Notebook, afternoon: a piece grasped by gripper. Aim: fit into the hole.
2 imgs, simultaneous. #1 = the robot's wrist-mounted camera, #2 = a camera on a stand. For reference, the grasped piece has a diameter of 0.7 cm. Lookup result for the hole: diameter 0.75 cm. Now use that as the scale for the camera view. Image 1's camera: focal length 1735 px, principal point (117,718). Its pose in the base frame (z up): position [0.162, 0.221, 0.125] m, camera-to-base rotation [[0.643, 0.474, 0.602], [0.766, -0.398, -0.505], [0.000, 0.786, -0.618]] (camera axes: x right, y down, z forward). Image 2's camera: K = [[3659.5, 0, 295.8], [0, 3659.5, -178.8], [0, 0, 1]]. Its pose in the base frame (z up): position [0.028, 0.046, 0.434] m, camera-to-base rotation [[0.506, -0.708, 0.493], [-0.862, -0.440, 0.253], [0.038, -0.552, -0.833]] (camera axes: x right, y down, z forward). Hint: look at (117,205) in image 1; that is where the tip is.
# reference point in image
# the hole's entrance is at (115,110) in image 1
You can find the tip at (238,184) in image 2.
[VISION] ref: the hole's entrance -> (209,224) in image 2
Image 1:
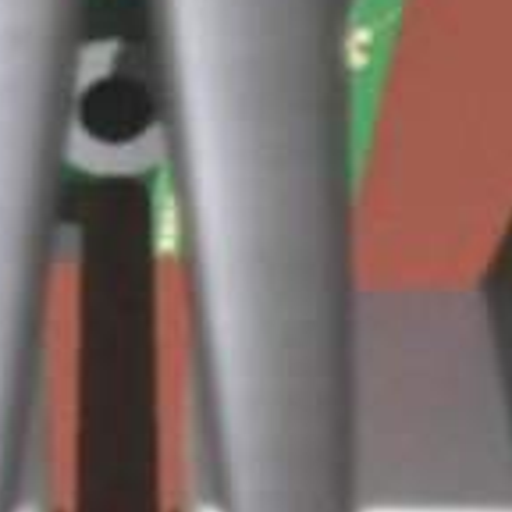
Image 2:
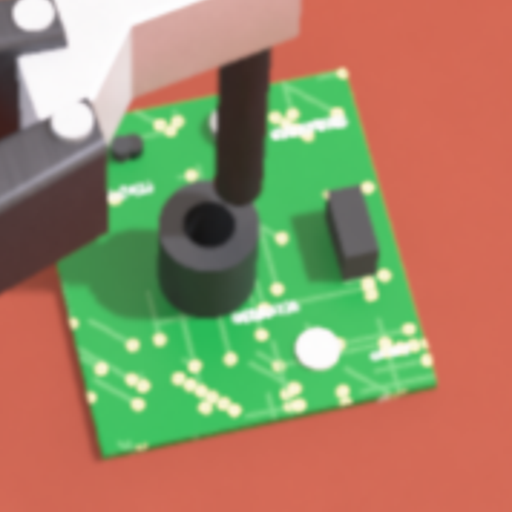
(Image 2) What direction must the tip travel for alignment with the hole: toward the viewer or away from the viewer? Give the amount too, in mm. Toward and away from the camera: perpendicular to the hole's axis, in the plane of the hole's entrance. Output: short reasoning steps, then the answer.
Image 2: tip at (238,184), hole at (209,224)
Image 1: tip at (117,205), hole at (115,110)
Let g be the gap along the axis, d the offset away from image 2's camera, and s the offset to the right in image 2
s ≈ 3.8 mm
In image 2 it looks 5.7 mm out along the axis: 0.46 g + 0.89 d - 0.01 s = 5.7
In image 1 it looks 0.2 mm across the axis (right is positive): 0.93 d - 0.36 s = 0.2
Solving: g = 9.2 mm, d = 1.7 mm
So: toward, 1.7 mm
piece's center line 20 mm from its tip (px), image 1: (117,343)
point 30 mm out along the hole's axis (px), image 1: (114,311)
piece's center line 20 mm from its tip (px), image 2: (242,114)
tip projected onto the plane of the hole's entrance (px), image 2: (236,215)
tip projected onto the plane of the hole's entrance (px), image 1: (117,148)
